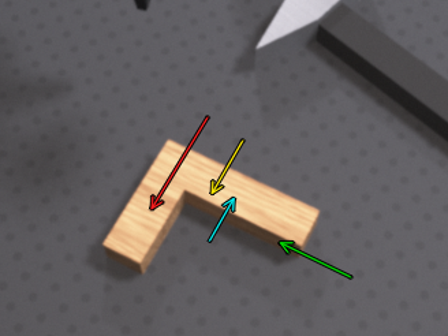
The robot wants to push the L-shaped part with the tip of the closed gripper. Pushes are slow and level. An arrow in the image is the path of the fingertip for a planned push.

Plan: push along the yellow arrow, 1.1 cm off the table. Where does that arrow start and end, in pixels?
From (242, 140) to (212, 193)

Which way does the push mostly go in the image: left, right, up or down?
down

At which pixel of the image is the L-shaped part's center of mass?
(203, 206)

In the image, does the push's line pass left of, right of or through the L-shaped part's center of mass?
Through it

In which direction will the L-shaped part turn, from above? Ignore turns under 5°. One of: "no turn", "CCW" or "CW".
no turn
